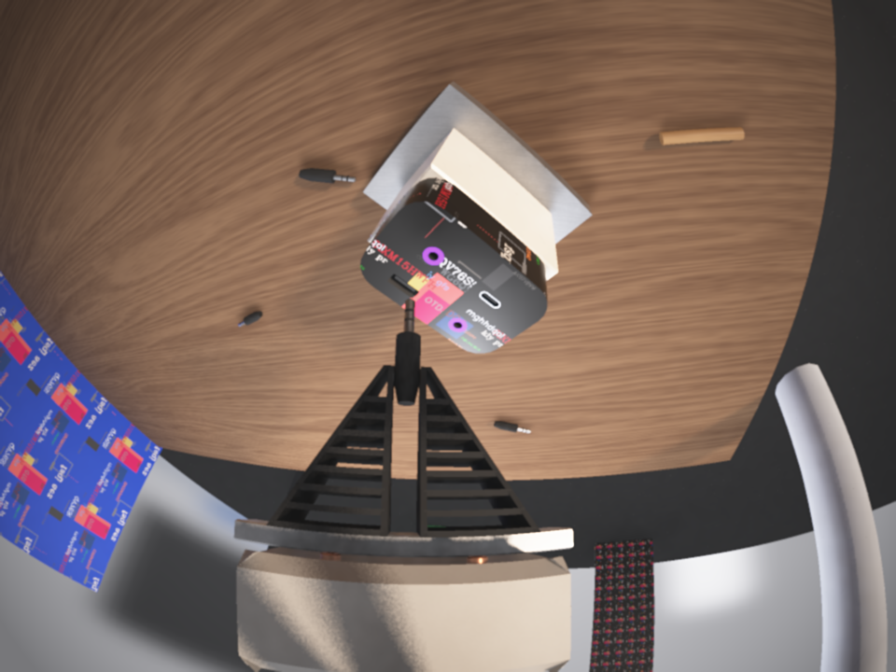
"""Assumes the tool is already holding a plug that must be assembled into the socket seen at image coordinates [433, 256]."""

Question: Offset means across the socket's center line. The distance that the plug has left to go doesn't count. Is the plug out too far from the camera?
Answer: Yes
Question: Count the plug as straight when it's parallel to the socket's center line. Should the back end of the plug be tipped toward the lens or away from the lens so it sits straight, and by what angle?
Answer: Toward the lens, 16°
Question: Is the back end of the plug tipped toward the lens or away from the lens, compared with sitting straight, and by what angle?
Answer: Away from the lens, 16°
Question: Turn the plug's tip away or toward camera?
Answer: away
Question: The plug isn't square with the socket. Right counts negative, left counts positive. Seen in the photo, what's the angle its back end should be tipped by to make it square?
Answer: 15°
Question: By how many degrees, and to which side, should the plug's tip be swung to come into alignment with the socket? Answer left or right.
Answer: 15 degrees, right
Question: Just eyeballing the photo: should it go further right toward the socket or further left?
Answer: It should go further right.
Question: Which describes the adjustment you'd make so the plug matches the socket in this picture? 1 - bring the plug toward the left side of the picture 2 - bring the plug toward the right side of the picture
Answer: 2
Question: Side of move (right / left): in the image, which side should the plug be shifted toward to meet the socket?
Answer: Right
